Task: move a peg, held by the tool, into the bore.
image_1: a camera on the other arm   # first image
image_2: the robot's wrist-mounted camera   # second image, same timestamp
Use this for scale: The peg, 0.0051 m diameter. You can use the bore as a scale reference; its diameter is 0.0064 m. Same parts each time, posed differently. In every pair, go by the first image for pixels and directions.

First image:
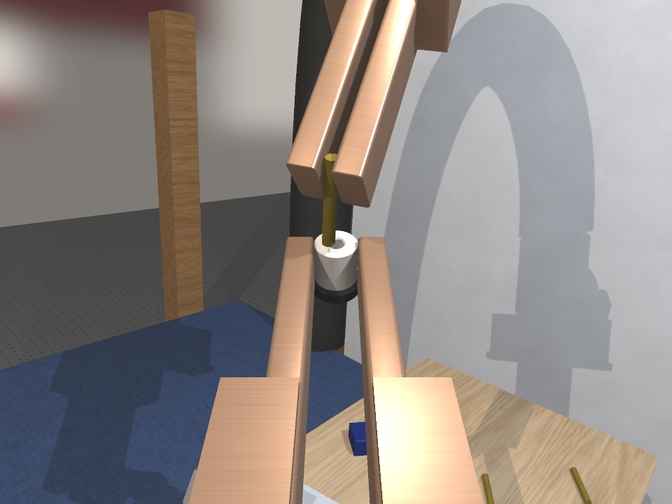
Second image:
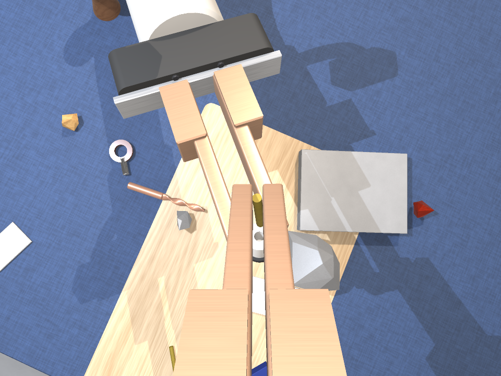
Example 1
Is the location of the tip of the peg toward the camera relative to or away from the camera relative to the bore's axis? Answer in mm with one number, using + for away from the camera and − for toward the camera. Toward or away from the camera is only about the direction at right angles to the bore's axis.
-5.9
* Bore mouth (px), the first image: (336,243)

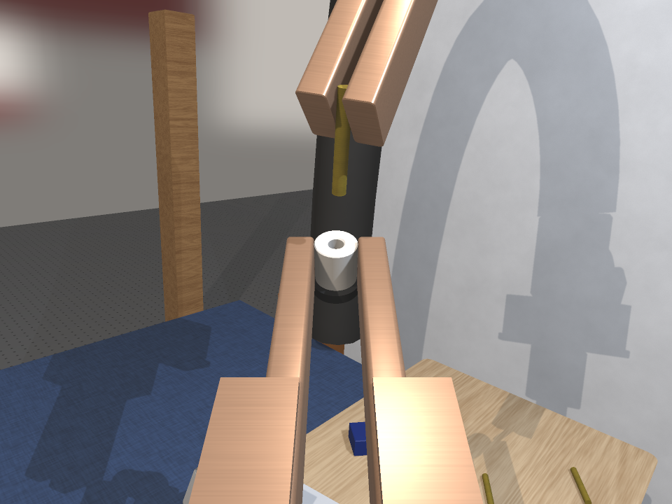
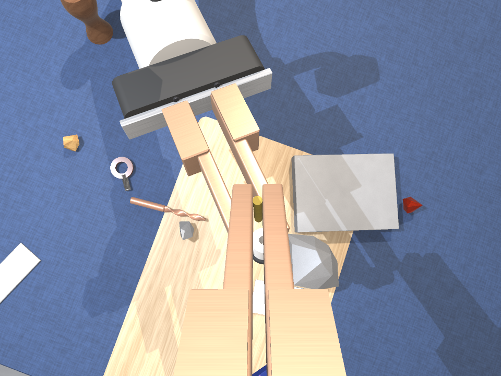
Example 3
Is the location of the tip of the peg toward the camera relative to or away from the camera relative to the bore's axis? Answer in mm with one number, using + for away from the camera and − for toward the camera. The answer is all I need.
-5.6
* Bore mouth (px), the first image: (336,243)

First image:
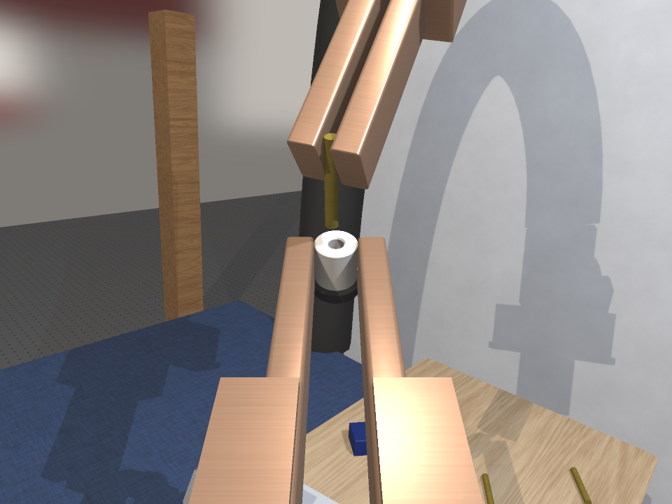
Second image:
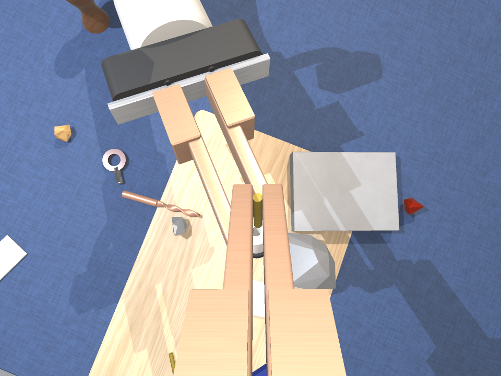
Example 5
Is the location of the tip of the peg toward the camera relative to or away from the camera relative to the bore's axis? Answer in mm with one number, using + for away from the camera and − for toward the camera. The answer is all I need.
-0.5
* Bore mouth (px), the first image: (336,243)

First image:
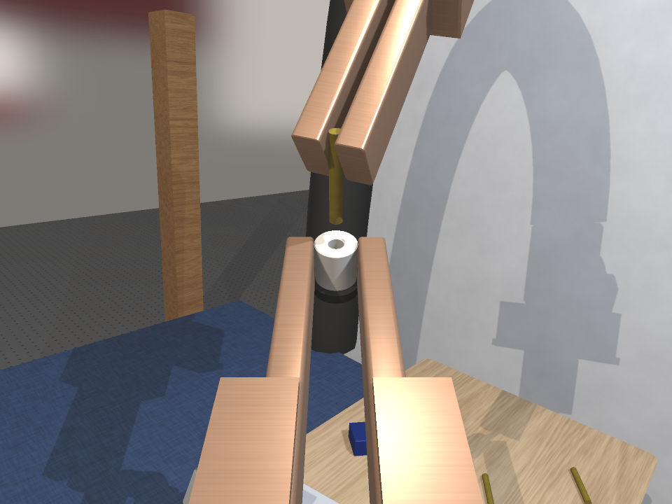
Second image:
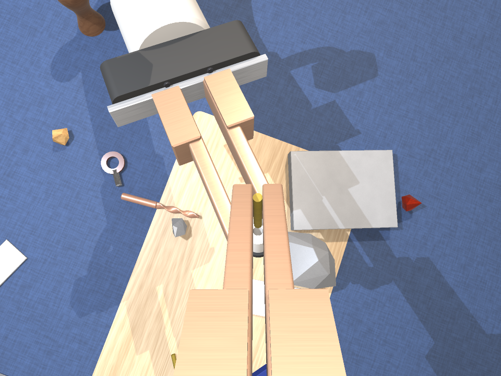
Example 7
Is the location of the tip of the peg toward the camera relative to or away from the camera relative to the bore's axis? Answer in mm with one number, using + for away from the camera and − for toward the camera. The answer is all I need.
0.0
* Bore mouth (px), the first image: (336,243)

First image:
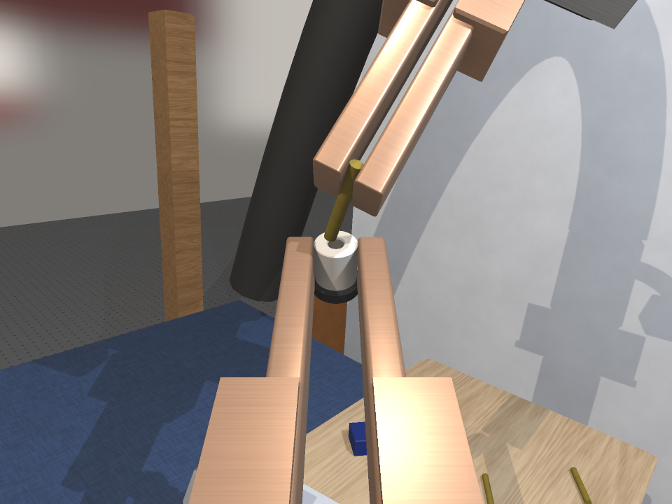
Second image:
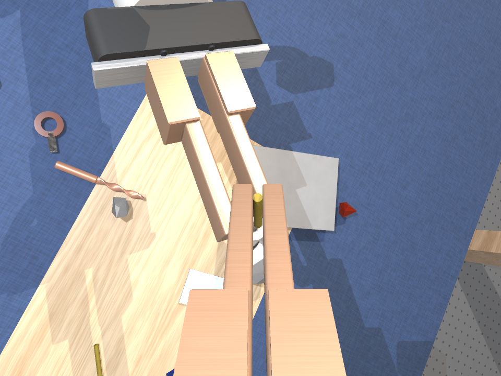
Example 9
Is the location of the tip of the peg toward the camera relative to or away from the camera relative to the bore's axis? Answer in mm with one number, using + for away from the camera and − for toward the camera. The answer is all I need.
0.4
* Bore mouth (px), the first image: (336,243)

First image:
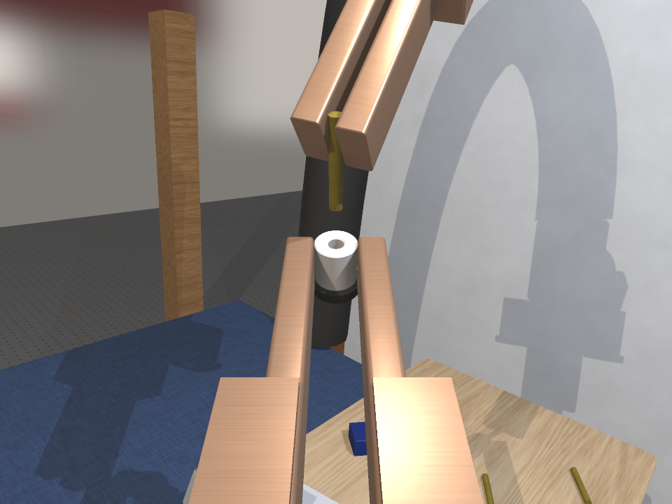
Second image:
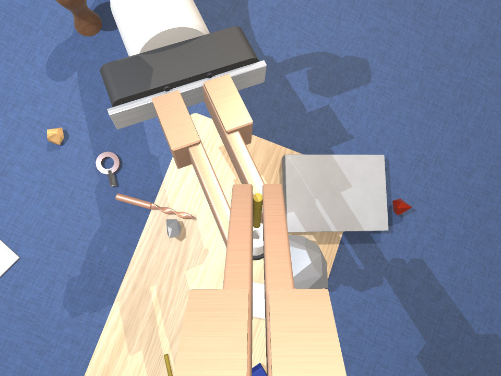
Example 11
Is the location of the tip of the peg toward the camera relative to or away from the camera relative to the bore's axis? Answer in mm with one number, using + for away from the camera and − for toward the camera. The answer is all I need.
-0.1
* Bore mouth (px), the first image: (336,243)
